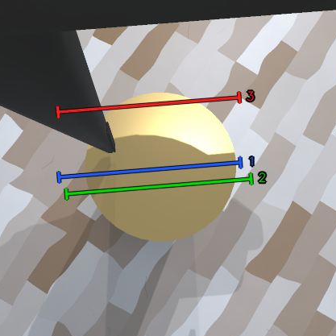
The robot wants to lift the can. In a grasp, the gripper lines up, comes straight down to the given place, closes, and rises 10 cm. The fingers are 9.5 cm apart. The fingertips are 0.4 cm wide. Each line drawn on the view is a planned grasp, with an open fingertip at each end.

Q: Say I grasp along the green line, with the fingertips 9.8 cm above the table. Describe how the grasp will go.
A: It's held firmly, and lifts cleanly.
